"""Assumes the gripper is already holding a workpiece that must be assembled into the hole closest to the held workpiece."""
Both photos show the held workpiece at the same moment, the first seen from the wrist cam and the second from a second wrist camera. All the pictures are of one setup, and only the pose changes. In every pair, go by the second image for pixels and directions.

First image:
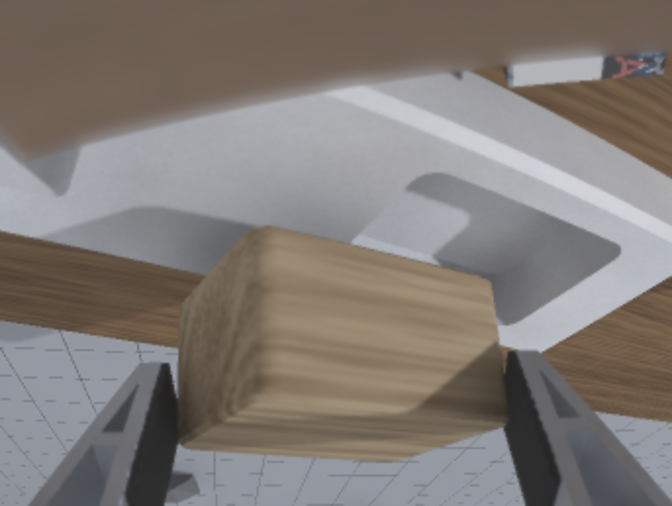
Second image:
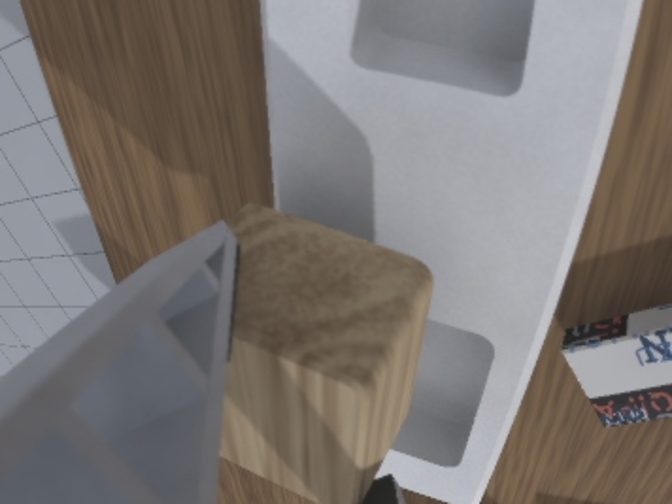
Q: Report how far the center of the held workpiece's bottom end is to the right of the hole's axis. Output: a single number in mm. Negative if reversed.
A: -17
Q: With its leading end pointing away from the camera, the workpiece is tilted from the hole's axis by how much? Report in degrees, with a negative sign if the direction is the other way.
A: -5
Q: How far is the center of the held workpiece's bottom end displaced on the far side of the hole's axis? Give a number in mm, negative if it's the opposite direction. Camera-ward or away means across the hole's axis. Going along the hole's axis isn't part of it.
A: -20
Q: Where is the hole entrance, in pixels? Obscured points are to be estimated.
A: (396, 389)
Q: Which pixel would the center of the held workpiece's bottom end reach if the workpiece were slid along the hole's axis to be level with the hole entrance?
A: (345, 297)
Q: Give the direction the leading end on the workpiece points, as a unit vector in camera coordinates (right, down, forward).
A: [0.49, -0.73, 0.49]

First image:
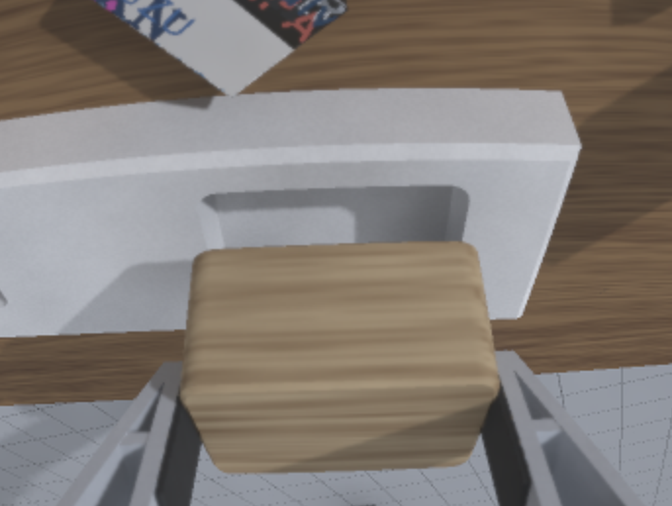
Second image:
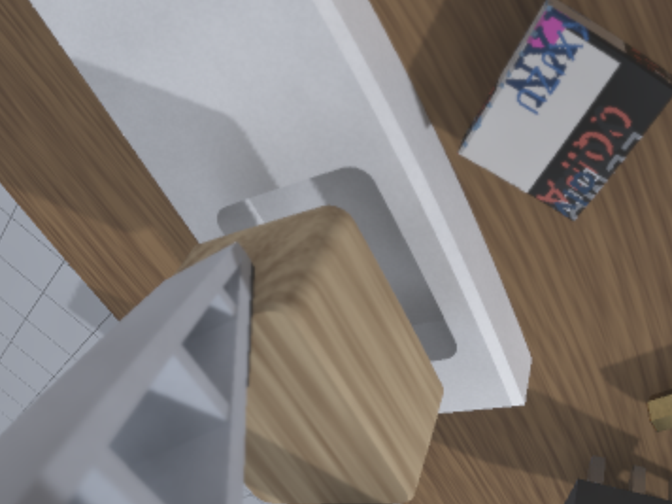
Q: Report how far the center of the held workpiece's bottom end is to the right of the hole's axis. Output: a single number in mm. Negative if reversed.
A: 0
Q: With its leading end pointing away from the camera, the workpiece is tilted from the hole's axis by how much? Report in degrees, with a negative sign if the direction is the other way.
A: 0
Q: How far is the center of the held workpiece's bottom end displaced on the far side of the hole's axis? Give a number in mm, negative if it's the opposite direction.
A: 0
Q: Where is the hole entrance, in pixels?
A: (338, 284)
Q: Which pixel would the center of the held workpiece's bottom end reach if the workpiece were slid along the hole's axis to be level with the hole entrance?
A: (338, 284)
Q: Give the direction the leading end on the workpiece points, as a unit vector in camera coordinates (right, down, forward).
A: [0.36, -0.70, 0.62]
